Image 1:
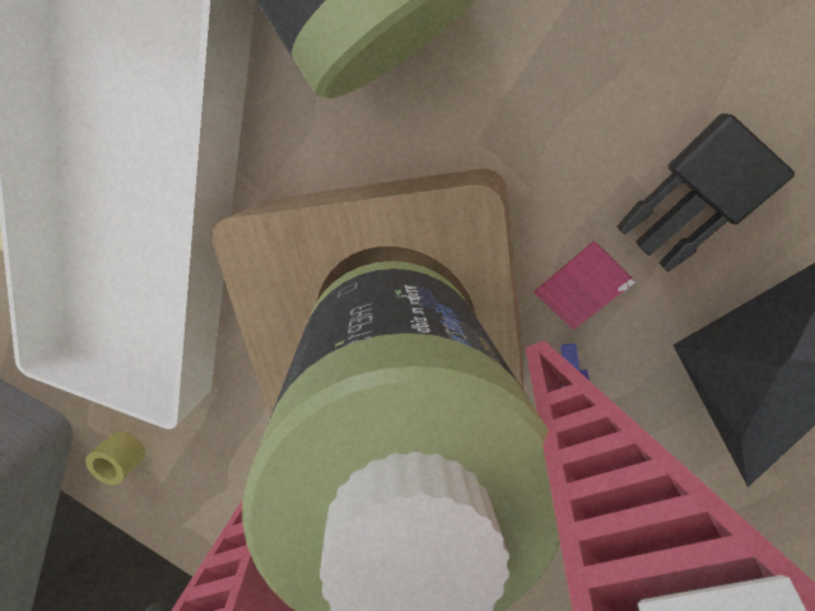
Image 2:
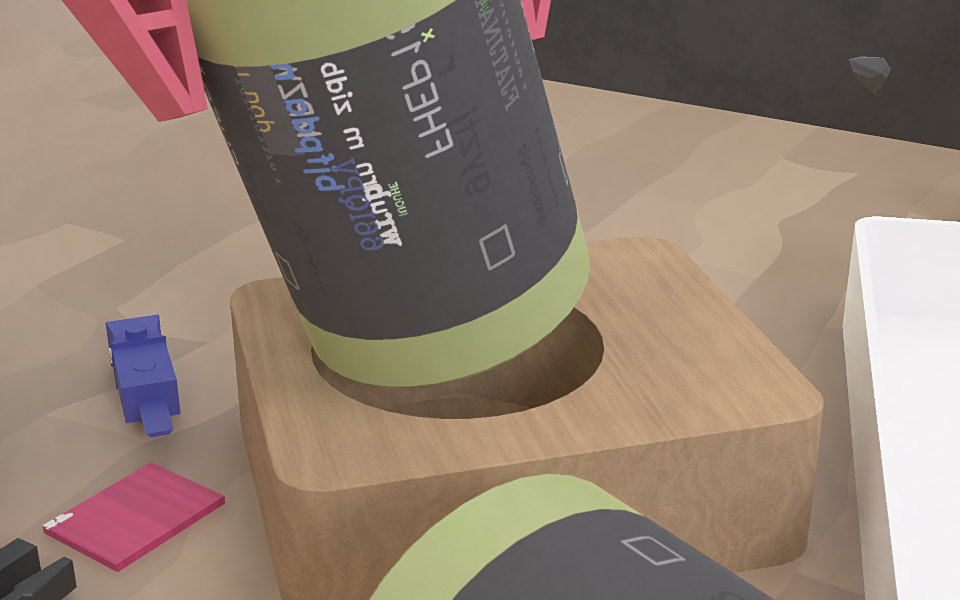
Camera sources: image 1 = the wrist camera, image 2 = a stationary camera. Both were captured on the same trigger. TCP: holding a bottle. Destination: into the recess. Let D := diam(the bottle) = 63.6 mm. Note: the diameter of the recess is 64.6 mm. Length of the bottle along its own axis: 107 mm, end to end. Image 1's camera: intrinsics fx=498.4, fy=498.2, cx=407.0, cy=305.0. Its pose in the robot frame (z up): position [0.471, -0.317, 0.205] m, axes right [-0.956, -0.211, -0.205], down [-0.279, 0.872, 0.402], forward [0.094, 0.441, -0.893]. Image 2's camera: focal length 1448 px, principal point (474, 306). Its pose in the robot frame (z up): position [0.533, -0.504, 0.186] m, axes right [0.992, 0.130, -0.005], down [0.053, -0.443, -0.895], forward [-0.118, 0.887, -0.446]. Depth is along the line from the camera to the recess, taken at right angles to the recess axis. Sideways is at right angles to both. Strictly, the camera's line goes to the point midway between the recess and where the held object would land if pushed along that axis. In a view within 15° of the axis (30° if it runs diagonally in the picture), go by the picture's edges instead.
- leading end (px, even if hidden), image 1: (391, 343)
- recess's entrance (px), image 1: (394, 325)
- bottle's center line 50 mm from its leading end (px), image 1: (398, 409)
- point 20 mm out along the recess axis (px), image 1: (381, 350)
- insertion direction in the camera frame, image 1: [0.21, -0.40, 0.89]
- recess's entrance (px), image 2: (457, 343)
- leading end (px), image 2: (450, 298)
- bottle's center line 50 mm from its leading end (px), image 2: (382, 100)
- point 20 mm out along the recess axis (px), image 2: (456, 261)
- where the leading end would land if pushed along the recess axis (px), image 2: (450, 339)
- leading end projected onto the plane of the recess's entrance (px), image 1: (397, 331)
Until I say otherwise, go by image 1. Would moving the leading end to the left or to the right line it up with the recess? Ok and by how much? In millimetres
left, 2.2 mm
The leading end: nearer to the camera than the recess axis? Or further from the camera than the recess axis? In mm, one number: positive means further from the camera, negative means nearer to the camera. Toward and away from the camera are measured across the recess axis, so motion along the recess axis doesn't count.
1.6
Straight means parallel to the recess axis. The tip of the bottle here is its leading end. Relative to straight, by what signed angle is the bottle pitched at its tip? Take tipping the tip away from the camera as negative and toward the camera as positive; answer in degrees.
-14°
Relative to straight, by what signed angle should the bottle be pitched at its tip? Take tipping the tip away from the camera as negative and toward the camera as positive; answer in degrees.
+14°
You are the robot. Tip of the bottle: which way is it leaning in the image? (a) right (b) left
b
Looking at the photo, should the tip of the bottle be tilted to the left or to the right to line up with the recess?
To the right.
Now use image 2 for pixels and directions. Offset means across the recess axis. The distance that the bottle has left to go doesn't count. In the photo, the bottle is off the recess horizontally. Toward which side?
The left side
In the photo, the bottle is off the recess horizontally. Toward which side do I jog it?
The right side
